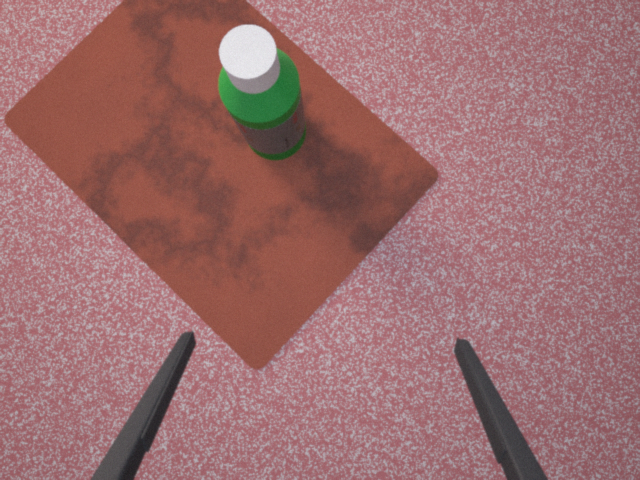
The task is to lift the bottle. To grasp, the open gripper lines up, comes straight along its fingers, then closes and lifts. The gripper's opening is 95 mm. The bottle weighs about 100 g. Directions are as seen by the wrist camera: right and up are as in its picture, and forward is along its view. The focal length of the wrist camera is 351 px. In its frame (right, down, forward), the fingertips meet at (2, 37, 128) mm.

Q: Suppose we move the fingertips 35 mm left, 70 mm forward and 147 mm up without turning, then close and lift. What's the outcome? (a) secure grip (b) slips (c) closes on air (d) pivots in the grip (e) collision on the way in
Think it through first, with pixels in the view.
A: Open fingertips: (178, 43) and (345, 45)
Their height above the table: 74 mm
Way in: clear.
The fingers overlap it by 31 mm from their tips.
Width at the pads: 27 mm
Once gripped, the pads press on it head-on.
Weight: about 100 g
Center of mass: (266, 104)
The pads can hold that.
Answer: a

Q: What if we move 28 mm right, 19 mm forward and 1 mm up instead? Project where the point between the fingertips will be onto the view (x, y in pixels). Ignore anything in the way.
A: (389, 325)

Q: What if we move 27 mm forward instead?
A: (324, 323)
